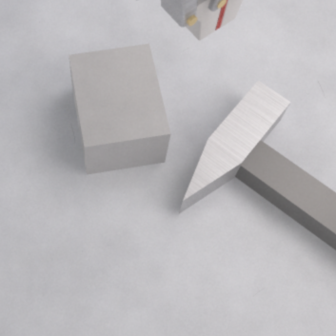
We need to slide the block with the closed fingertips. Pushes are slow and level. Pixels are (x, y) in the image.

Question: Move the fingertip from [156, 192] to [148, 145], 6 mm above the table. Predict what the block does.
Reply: It slides, and turns counterclockwise by about 25° (seen from above).
